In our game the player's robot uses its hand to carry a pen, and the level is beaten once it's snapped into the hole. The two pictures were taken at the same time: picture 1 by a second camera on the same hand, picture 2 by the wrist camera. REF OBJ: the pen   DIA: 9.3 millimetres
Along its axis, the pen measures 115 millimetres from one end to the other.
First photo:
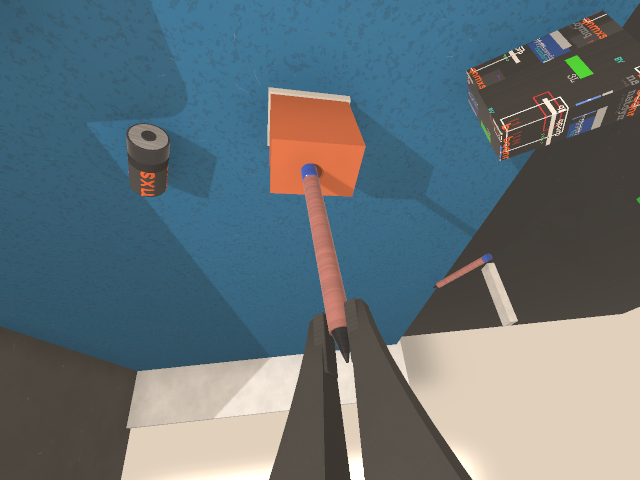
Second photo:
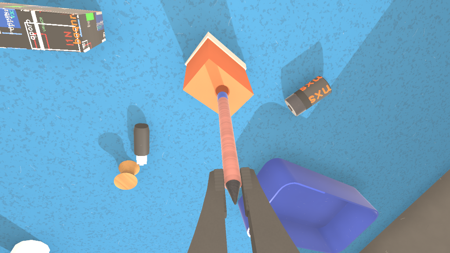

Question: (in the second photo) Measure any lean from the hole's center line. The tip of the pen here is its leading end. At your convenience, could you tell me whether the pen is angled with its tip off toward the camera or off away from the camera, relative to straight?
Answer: Away
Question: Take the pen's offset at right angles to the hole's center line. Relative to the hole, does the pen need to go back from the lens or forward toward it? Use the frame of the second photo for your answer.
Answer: Forward toward the lens, 4 mm.
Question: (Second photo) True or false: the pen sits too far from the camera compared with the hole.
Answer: True
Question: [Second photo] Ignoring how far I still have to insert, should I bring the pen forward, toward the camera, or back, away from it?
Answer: I should bring it forward.
